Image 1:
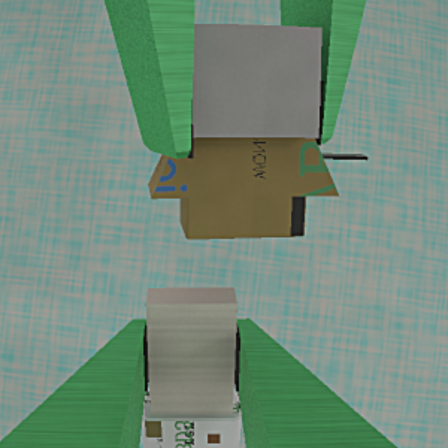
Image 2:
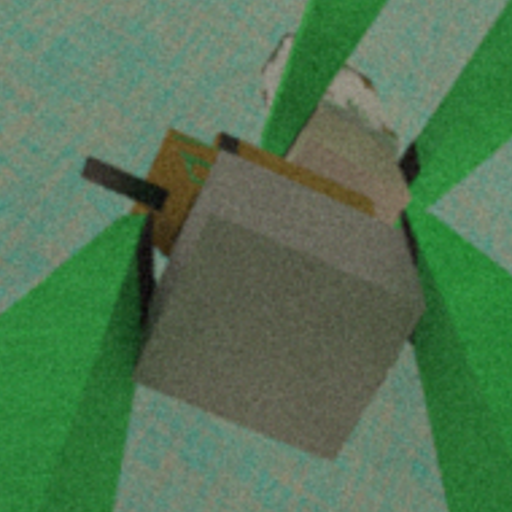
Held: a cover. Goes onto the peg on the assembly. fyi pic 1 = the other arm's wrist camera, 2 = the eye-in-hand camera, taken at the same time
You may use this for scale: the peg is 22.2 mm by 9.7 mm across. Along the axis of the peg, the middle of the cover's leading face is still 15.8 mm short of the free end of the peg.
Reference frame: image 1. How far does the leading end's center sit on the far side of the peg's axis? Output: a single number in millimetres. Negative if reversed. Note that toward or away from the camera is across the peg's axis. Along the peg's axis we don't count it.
5.5

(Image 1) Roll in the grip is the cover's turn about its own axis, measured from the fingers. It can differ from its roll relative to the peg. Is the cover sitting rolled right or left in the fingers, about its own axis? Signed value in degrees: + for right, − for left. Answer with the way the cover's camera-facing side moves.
-26

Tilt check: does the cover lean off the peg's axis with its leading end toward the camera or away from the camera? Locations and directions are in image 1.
Toward

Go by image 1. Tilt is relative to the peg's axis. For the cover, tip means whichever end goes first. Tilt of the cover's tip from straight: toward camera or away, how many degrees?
Toward, 3°

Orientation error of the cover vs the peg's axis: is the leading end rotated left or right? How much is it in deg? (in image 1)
0°
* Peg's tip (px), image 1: (191,295)
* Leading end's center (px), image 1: (240,229)
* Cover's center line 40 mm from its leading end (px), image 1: (242,65)
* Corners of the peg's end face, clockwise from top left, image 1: (148,287), (234,287), (237,303), (145,304)
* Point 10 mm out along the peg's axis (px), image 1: (191,258)
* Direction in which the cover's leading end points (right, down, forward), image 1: [0.02, 0.91, 0.42]
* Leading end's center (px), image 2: (277,206)
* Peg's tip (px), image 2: (346,189)
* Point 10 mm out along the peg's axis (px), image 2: (351,206)
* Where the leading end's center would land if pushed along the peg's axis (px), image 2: (275,177)
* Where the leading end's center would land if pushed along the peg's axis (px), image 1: (238,287)

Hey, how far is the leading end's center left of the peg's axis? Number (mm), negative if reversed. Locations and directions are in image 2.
12.4

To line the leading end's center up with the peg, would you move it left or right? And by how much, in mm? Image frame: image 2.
Right, 12.4 mm

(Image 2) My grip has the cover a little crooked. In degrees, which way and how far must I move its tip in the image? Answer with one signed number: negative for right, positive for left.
2°
